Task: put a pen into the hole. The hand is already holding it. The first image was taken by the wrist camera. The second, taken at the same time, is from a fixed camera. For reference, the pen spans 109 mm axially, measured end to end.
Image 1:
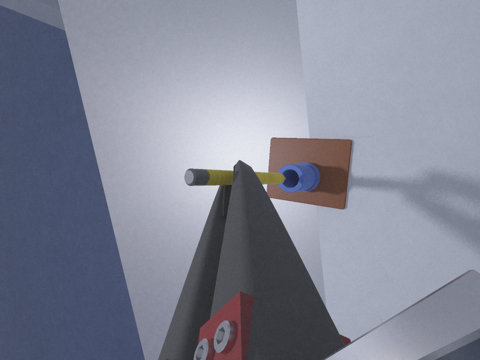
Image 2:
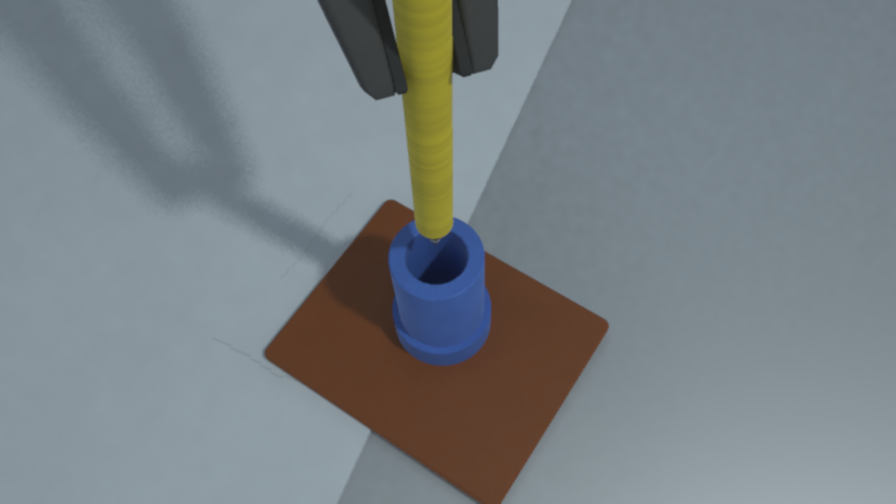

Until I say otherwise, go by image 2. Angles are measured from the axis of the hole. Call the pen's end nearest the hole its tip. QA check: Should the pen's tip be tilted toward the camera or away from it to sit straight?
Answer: The tip should be tilted 4° toward the camera.

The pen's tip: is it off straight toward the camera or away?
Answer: Away, by 4°.

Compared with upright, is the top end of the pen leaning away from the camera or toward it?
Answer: toward
